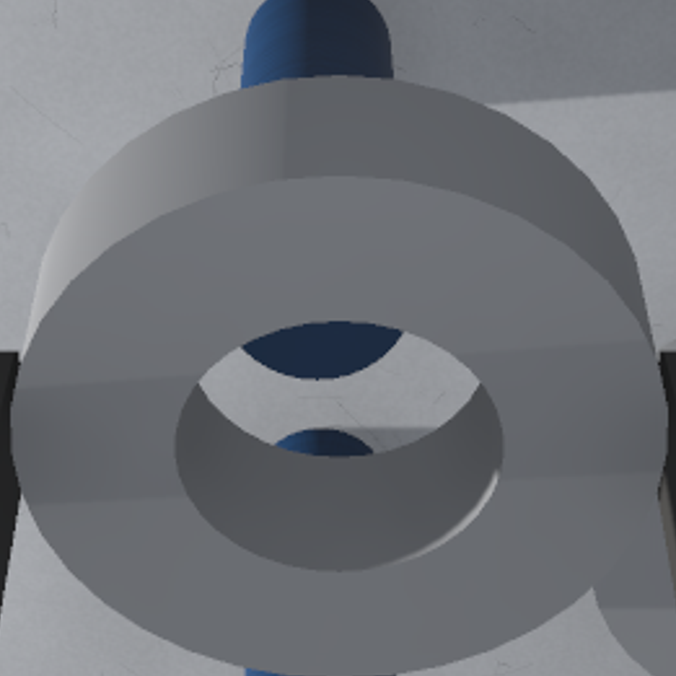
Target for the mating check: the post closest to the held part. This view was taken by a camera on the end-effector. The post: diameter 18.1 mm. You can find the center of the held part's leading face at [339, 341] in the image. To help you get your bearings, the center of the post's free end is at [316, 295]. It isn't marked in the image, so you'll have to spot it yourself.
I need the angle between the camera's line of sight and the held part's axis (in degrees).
37°
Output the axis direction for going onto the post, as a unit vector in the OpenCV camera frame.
[-0.01, -0.48, 0.88]
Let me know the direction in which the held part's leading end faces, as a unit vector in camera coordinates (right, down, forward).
[0.00, -0.61, 0.80]
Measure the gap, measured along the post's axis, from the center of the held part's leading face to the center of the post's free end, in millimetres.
4.4 mm
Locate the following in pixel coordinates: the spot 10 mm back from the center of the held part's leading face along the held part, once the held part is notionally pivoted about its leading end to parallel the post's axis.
[340, 395]
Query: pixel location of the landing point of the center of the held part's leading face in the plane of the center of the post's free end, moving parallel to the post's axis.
[338, 318]
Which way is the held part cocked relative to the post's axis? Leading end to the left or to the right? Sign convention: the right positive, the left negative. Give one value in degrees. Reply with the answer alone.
+1
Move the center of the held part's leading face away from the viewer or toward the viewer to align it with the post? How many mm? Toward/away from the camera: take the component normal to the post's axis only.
toward, 2.4 mm
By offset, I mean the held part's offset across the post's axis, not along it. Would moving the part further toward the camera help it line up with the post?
Yes
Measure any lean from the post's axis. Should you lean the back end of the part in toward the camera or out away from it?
toward
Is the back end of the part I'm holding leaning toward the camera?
No.
